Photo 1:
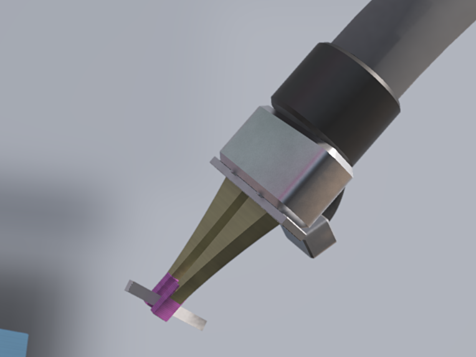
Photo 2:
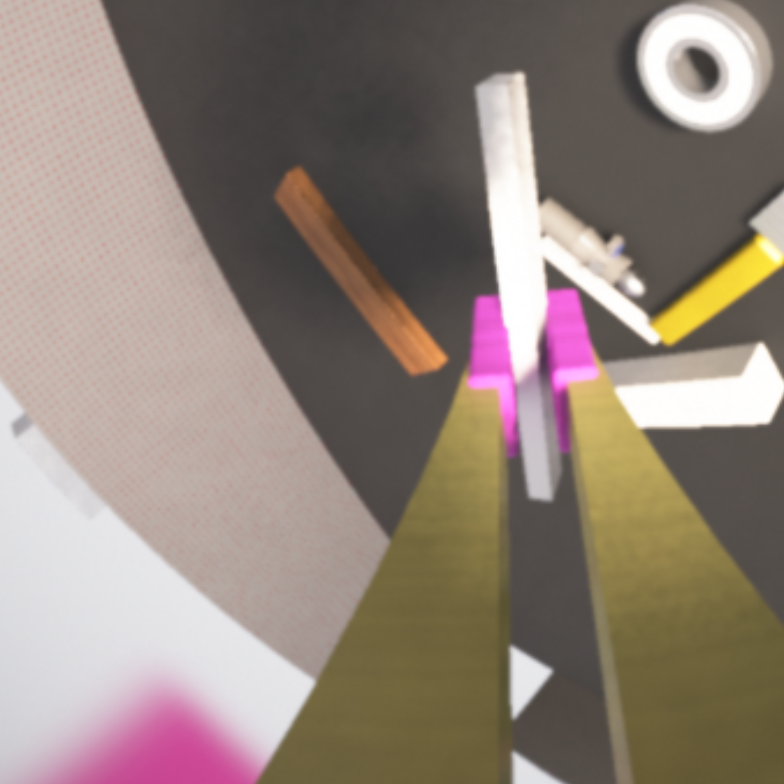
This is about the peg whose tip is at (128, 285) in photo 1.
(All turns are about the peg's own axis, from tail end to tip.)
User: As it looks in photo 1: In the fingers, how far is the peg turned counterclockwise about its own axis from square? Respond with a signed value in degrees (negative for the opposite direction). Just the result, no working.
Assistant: 18

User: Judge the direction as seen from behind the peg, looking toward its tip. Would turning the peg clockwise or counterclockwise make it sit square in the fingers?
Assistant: counterclockwise

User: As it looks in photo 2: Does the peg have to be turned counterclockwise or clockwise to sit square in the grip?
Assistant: counterclockwise
